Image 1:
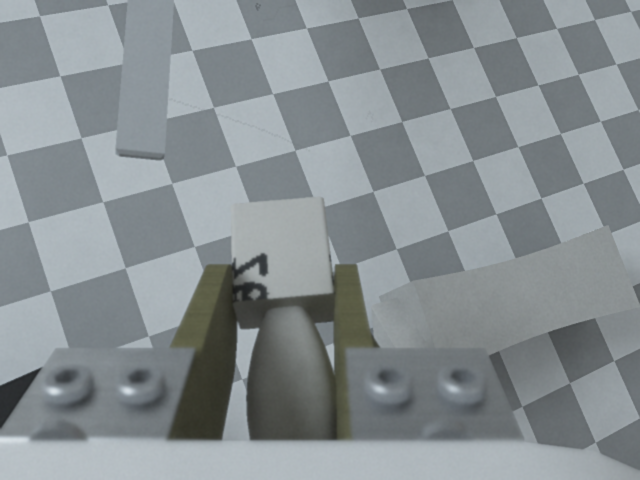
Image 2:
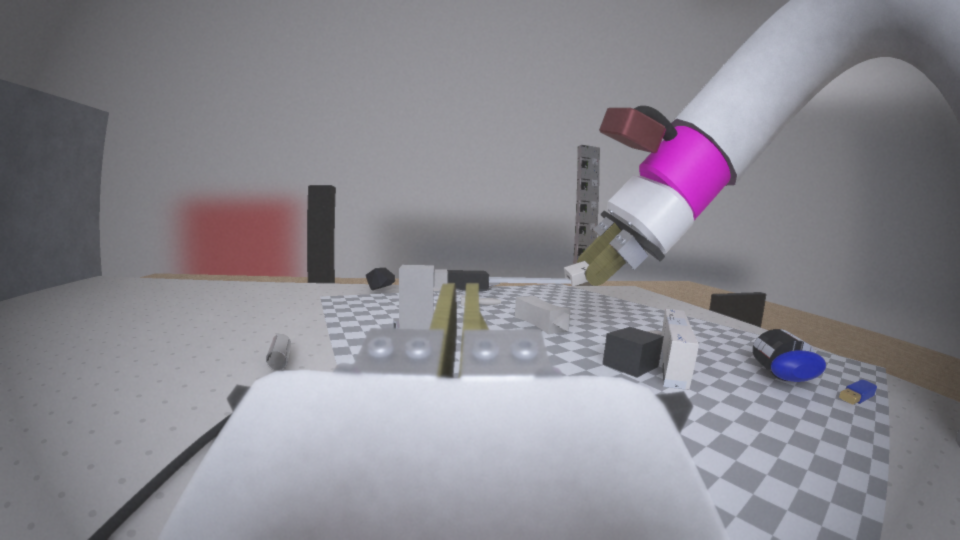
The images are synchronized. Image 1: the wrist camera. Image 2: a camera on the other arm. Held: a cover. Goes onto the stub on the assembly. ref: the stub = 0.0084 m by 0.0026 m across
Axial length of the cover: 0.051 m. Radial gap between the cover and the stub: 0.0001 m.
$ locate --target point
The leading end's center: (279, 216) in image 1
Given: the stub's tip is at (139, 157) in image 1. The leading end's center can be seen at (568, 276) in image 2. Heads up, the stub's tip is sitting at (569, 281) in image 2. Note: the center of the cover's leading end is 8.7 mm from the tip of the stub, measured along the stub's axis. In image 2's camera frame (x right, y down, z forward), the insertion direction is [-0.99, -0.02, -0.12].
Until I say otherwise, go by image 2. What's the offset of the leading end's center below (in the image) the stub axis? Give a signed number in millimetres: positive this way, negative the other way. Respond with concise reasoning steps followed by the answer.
Leading end at (568, 276), stub at (569, 281)
Gap along the axis ≈ 8.7 mm
Pushed straight on, it lands at (558, 276)
Its miss has a component of 4.2 px toward the top of the picture
Scale that way ≈ 1.26 px/mm
Offset = 4.2 / 1.26 = 3.3 mm
Final answer: -3.3
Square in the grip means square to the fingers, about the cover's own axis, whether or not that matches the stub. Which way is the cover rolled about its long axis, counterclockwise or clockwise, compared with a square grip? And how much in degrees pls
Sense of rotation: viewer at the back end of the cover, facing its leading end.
1° counterclockwise
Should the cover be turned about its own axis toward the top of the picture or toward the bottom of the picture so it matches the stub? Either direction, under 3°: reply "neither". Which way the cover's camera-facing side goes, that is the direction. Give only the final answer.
up
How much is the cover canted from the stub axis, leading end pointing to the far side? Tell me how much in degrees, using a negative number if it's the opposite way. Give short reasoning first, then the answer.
Leading end at (568, 276)
10 mm back along its center line: (579, 273)
If it were straight, that would be at (579, 277)
The difference has a component of 0.2 px to the near side
At about 0.46 px/mm, that's 0.2 / 0.46 = 0.4 mm
Its back end leans asin(0.4 / 10) = 2° that way, so its leading end points to the far side
Final answer: 2
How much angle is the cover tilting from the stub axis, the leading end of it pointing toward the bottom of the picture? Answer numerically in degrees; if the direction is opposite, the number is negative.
18
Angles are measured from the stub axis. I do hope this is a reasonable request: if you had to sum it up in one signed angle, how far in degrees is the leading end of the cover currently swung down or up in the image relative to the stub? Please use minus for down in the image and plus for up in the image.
-18°
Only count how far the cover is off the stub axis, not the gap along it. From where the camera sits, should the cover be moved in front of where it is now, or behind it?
in front
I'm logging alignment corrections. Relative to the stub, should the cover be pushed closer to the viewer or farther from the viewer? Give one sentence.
It should be pushed closer to the viewer.
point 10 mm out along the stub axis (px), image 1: (136, 211)
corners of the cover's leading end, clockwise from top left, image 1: (229, 203), (323, 195), (324, 228), (237, 236)
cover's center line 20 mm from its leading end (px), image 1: (286, 314)
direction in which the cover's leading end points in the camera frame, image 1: [-0.09, -0.84, 0.53]
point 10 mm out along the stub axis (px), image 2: (581, 281)
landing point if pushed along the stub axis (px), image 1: (279, 172)
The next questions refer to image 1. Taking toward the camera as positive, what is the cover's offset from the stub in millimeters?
-3.4 mm
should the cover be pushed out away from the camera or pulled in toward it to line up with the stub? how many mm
pulled in toward the camera, 3.4 mm
